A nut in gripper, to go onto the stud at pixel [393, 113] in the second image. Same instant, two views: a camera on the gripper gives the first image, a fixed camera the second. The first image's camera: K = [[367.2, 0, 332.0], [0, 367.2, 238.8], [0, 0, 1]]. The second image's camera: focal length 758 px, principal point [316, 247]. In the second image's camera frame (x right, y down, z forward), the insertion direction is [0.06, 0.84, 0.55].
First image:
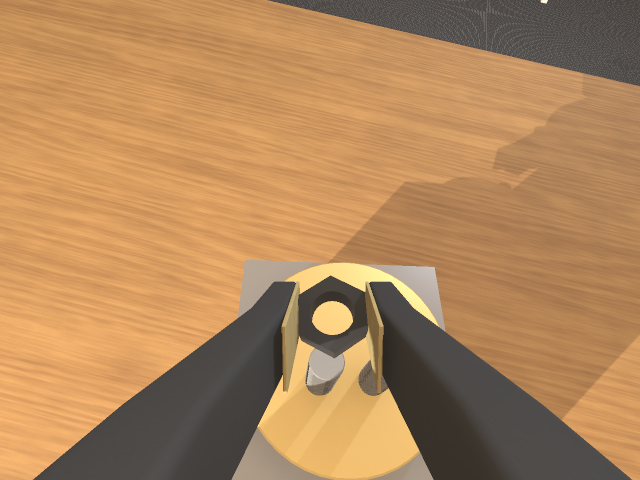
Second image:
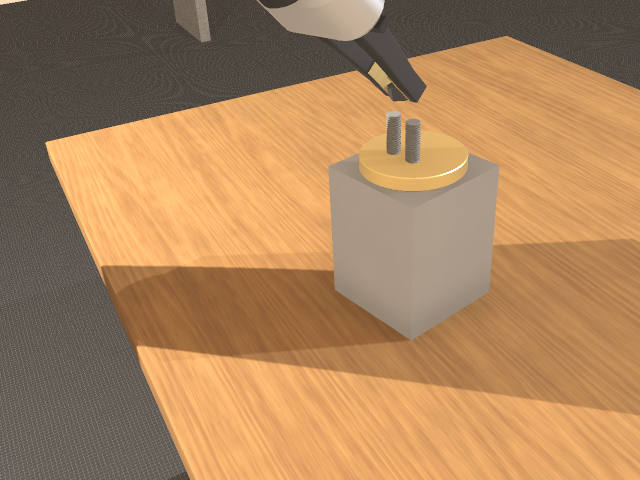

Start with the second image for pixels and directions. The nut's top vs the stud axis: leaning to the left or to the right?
Left
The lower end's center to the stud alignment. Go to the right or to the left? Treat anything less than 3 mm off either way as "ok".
Left
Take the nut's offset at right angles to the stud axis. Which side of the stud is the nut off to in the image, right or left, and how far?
Right, 7 mm
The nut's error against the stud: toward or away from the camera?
Away
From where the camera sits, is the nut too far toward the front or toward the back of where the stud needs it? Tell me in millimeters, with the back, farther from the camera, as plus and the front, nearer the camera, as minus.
+6 mm
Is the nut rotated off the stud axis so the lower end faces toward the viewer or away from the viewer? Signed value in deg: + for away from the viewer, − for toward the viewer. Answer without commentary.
-0.6
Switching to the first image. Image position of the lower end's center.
[332, 320]
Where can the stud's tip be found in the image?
[327, 361]
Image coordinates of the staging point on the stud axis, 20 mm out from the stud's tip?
[333, 344]
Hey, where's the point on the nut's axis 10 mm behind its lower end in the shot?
[332, 312]
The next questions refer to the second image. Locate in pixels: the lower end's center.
[402, 96]
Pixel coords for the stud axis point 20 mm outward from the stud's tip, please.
[393, 89]
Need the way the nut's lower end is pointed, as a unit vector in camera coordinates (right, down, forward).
[0.19, 0.83, 0.52]
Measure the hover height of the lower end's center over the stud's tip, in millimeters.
12 mm
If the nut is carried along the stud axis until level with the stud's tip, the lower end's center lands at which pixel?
[402, 110]
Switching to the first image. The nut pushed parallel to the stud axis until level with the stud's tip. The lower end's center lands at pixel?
[328, 332]
